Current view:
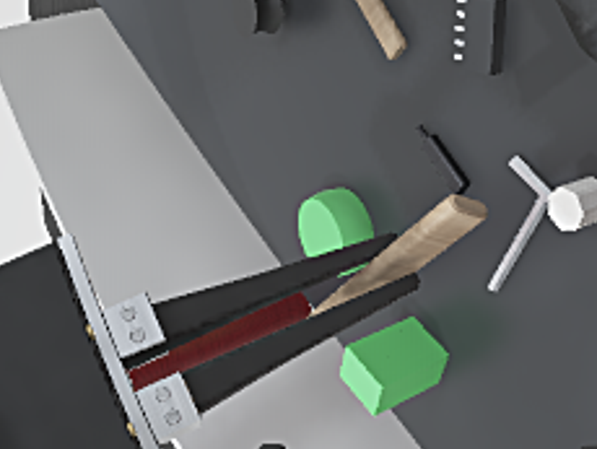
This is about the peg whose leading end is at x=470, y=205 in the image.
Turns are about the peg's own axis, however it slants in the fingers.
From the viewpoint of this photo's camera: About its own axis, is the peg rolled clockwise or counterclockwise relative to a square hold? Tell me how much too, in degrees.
clockwise, 24°
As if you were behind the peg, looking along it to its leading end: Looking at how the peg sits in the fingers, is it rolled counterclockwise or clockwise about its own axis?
counterclockwise
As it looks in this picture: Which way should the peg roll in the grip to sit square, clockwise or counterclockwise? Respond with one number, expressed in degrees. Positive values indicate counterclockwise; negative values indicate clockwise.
24
